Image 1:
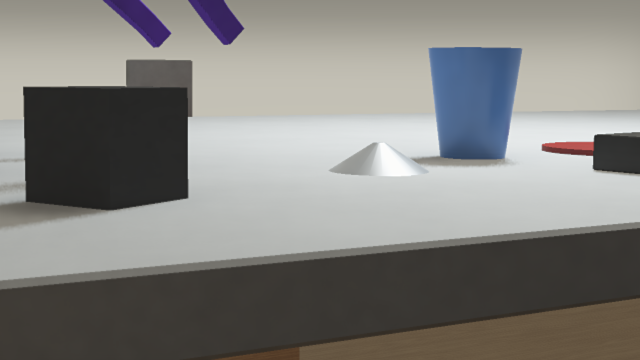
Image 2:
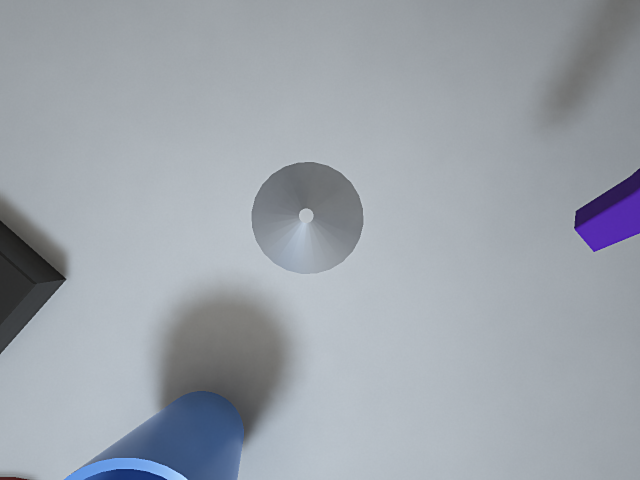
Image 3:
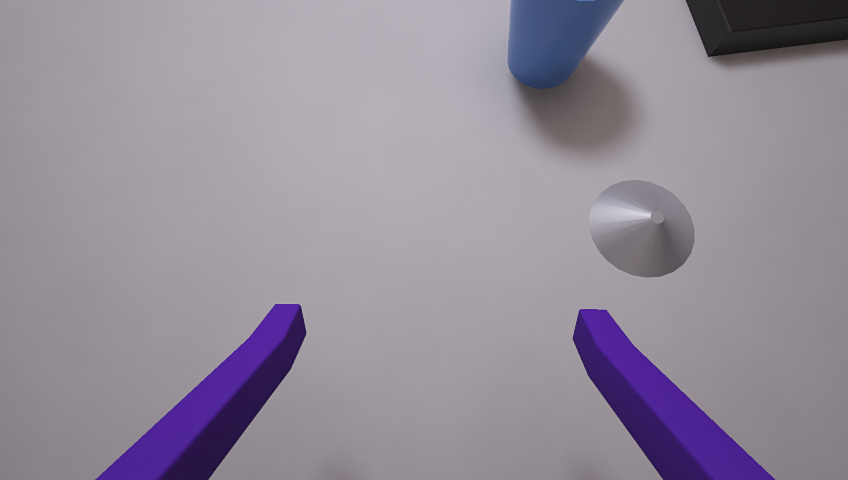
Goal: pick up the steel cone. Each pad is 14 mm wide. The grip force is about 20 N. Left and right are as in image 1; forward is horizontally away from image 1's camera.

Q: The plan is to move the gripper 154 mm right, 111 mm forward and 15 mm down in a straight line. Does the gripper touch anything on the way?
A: Yes
